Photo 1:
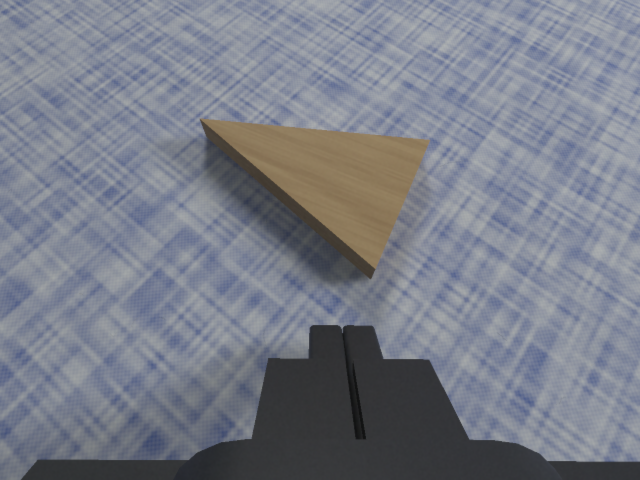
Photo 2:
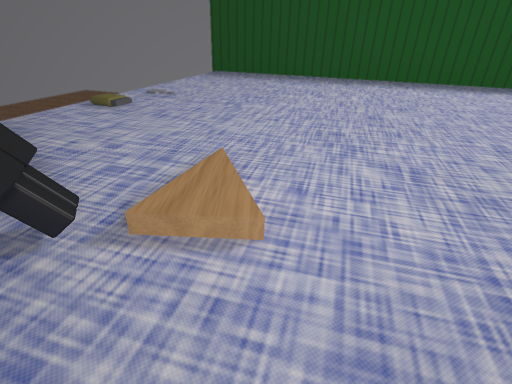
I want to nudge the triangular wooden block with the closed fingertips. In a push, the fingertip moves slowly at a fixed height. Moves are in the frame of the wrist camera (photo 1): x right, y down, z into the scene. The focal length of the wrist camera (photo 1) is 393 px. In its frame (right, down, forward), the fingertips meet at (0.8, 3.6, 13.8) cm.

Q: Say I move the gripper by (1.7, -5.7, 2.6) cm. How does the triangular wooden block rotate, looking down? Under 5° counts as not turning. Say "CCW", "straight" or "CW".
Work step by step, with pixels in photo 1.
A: The push goes from (341, 341) to (379, 188).
In photo 1, it goes mostly up.
The center of mass is at (331, 179).
The push's line passes right of the center of mass.
Pushing up, right of the center of mass, turns it counterclockwise.
Answer: CCW
